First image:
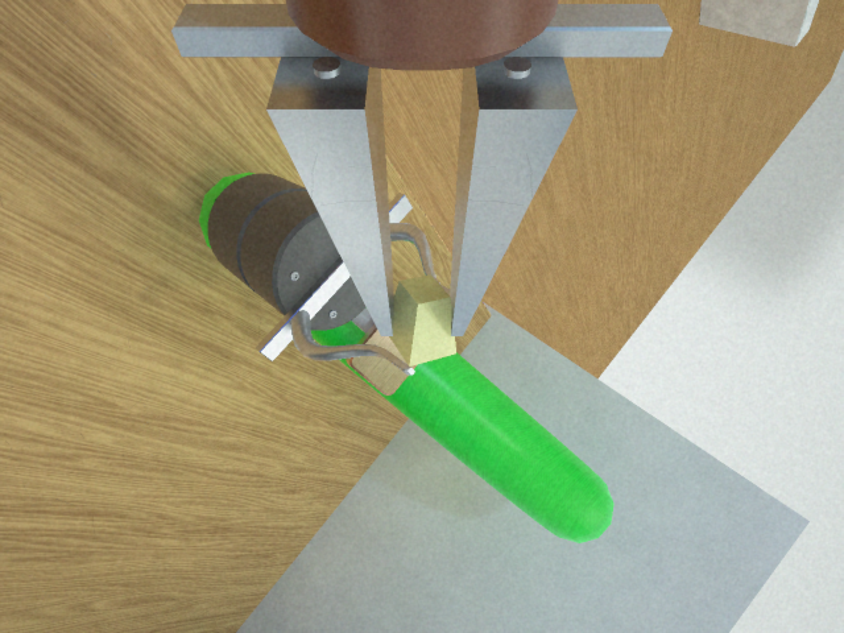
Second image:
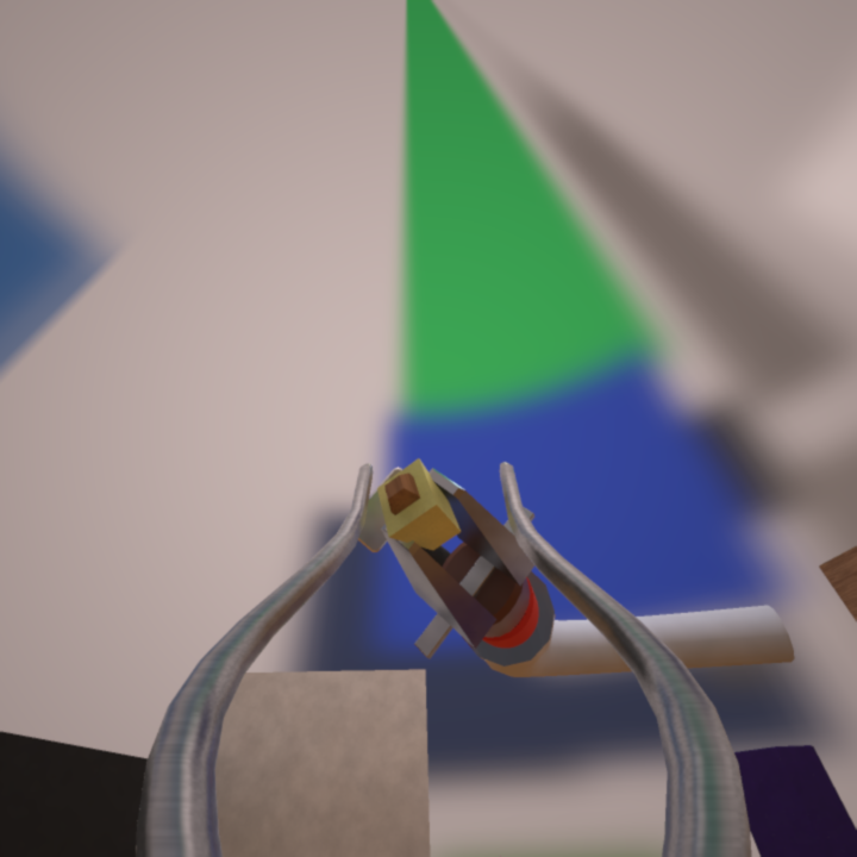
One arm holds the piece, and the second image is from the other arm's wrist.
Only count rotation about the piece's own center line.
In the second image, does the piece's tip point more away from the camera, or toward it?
toward

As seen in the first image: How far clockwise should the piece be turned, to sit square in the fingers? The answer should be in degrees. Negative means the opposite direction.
27

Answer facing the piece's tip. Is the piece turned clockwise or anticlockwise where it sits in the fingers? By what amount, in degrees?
clockwise, 27 degrees

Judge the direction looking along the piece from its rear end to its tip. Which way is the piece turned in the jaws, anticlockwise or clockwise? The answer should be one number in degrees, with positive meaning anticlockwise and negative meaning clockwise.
27
